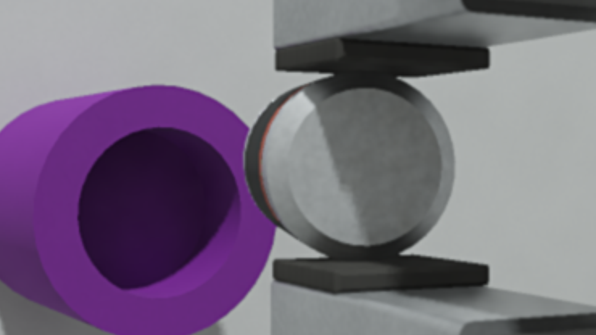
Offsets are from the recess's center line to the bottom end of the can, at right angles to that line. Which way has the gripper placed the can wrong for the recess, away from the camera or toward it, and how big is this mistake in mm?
Away from the camera, 13.5 mm.

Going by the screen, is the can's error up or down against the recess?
The error is up on the screen.

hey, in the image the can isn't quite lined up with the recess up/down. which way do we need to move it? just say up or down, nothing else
down

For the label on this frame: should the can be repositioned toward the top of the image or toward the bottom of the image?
Bottom

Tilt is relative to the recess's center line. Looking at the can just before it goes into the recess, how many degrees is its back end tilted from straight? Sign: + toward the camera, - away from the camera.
+19°

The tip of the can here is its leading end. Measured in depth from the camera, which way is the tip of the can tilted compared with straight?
Away from the camera

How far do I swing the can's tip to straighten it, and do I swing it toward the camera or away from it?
19°, toward the camera

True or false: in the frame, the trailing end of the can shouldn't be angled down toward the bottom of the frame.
True
